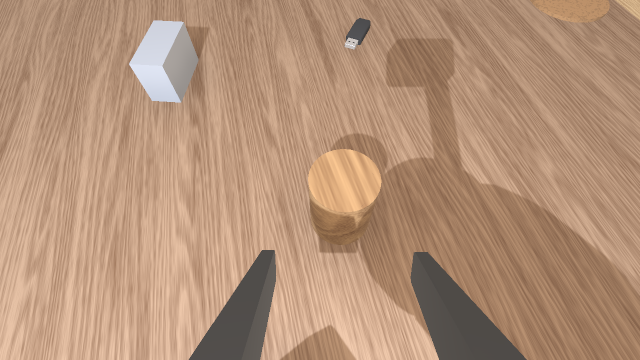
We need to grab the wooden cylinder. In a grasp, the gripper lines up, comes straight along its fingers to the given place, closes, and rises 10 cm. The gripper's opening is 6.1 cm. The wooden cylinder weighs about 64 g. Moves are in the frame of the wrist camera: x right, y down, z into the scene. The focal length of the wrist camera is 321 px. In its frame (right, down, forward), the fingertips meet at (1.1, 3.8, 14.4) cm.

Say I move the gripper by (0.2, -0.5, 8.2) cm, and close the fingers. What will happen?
It slips out as the fingers close.
